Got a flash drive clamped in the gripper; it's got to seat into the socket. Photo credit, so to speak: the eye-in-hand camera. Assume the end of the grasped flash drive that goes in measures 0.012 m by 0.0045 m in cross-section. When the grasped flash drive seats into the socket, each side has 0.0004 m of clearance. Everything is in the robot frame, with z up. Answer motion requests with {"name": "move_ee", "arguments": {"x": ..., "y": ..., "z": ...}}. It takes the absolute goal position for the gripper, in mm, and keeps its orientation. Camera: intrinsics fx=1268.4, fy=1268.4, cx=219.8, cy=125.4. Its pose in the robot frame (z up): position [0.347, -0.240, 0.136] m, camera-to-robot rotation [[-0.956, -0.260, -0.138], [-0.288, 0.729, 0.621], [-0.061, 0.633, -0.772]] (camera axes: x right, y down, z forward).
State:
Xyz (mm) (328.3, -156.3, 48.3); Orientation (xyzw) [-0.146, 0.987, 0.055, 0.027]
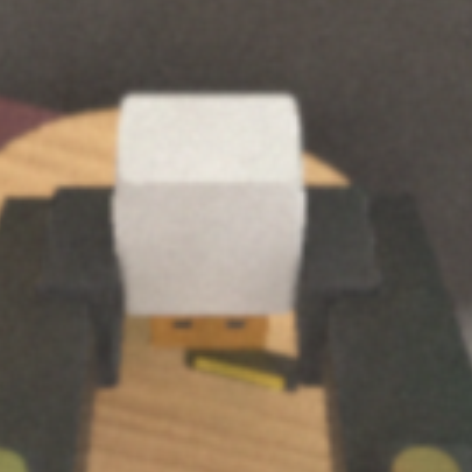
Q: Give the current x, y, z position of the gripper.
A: (328.3, -156.3, 48.3)
